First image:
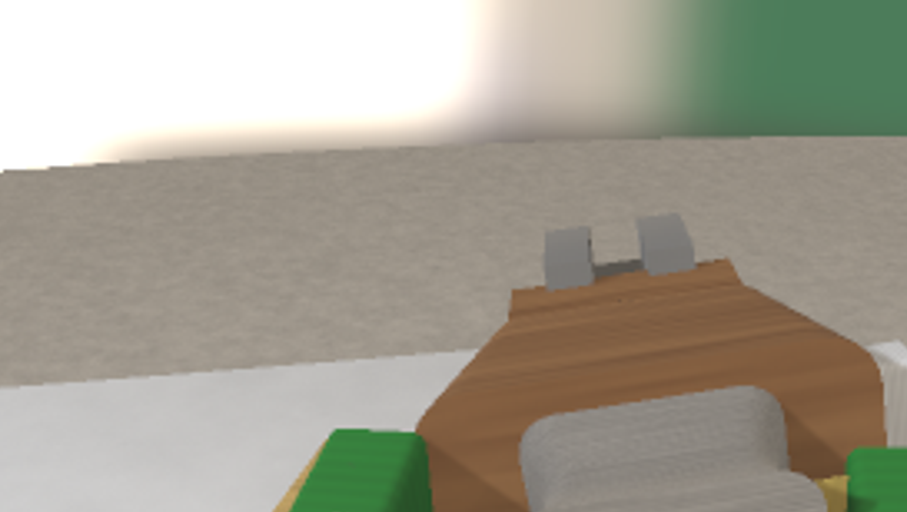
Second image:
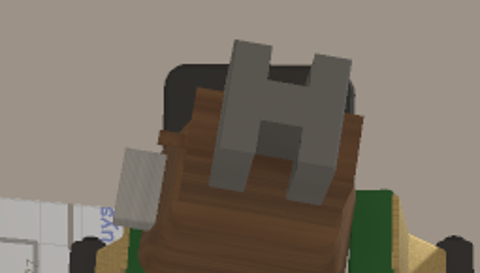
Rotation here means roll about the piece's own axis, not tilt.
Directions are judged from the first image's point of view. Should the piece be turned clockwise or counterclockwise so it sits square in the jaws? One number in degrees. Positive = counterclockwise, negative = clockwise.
-7
